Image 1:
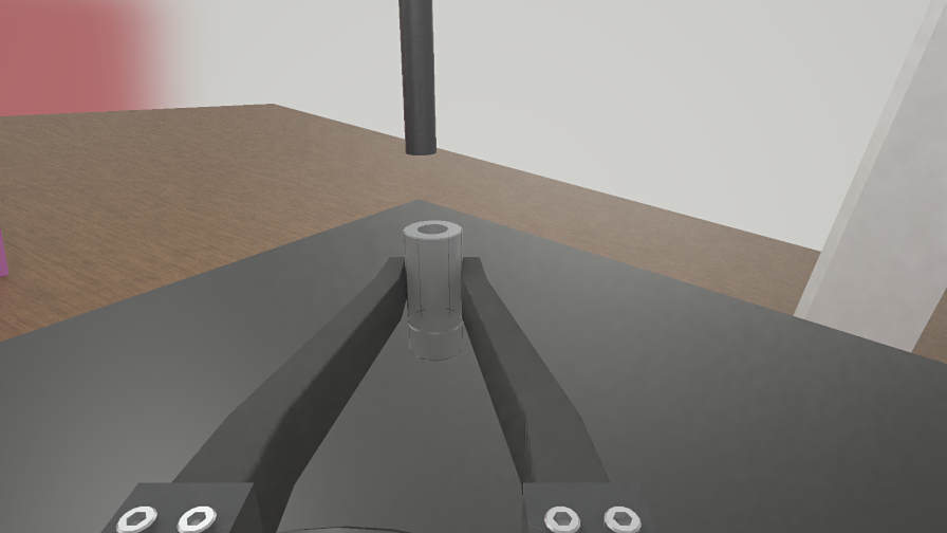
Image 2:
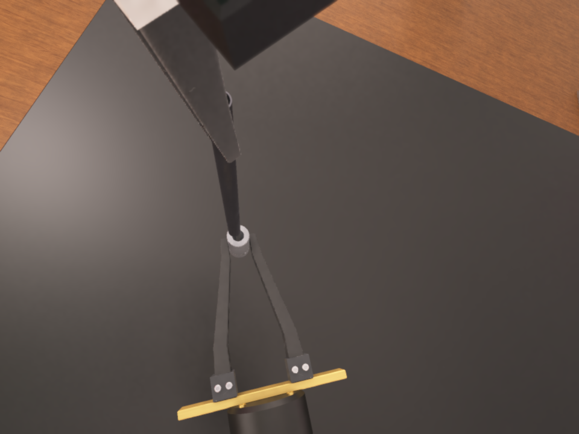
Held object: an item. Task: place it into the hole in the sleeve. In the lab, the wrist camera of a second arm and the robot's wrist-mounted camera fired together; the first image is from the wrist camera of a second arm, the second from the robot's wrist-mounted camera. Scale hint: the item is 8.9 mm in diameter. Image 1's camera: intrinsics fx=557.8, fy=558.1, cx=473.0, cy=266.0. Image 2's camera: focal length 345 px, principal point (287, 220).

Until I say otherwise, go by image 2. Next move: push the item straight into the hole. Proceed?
No. Move the item 2.4 mm to the right and 2.9 mm away from the viewer. Then guide it straight in.
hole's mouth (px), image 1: (432, 229)
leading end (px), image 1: (421, 152)
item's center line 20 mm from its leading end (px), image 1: (418, 79)
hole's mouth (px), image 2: (238, 235)
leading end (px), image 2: (234, 230)
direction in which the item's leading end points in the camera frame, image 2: [-0.11, 0.31, 0.94]
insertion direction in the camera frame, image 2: [-0.11, 0.31, 0.94]
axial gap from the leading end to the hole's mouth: 24.1 mm
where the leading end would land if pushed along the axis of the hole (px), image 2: (235, 239)
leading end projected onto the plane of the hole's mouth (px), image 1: (423, 232)
